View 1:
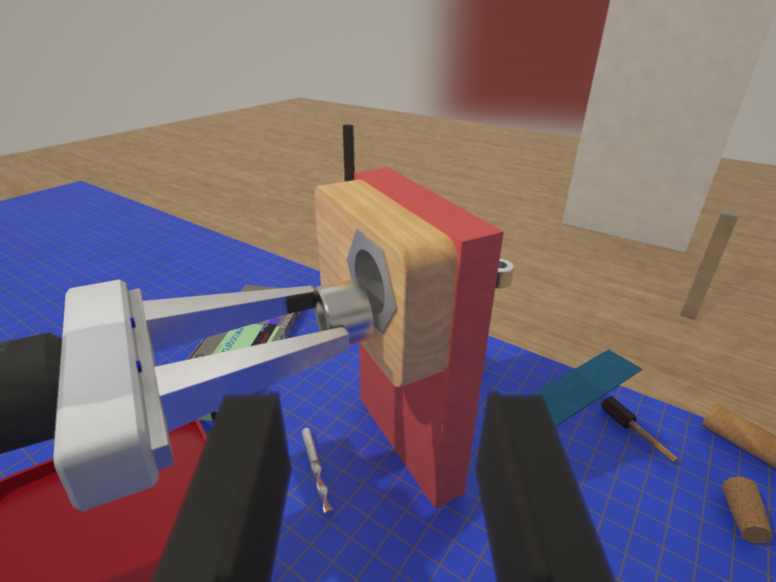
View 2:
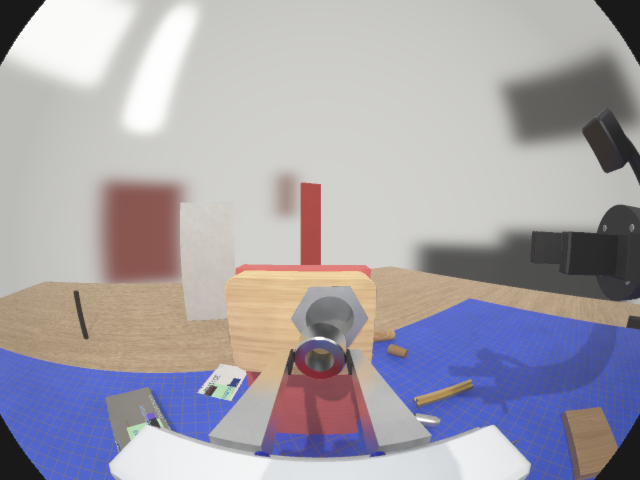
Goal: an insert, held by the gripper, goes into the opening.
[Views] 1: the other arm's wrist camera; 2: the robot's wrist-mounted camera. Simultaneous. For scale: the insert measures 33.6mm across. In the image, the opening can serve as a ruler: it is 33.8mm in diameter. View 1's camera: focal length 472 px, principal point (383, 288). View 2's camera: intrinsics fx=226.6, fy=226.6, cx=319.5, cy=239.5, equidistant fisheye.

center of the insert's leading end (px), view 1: (361, 308)
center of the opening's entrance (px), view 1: (368, 282)
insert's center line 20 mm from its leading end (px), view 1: (325, 317)
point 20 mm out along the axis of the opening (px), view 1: (332, 291)
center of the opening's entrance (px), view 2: (329, 319)
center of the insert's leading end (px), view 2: (322, 343)
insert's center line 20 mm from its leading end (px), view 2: (319, 358)
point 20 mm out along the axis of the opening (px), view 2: (331, 331)
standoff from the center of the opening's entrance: 1.8 mm
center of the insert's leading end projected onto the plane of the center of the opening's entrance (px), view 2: (322, 342)
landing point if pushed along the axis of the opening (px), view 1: (364, 307)
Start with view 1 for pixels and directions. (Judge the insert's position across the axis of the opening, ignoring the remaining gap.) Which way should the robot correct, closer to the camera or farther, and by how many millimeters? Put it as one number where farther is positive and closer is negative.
-14.9 mm
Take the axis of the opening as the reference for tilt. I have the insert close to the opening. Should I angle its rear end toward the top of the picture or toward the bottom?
Bottom
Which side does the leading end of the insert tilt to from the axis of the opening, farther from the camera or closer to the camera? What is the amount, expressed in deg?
closer, 5 degrees
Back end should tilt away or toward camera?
toward
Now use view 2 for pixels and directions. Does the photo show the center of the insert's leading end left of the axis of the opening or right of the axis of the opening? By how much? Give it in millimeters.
left, 6.3 mm
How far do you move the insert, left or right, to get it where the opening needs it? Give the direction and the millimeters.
6.3 mm right
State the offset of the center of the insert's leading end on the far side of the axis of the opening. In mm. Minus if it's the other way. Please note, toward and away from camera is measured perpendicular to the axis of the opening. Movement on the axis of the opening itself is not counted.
+18.3
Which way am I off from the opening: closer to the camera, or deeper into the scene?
Deeper into the scene.
